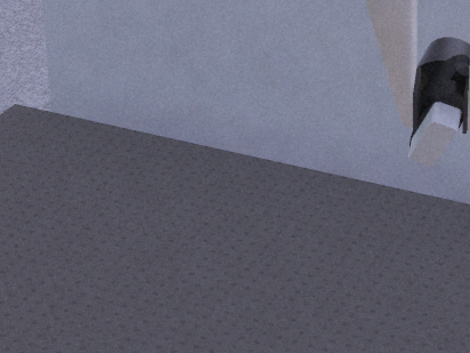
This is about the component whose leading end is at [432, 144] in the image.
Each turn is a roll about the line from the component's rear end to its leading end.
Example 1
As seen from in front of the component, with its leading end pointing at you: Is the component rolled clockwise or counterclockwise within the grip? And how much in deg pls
Clockwise, 21 degrees
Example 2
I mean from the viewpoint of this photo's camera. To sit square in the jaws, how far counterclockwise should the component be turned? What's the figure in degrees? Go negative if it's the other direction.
21
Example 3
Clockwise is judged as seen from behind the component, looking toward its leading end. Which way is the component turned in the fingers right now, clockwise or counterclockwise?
Counterclockwise
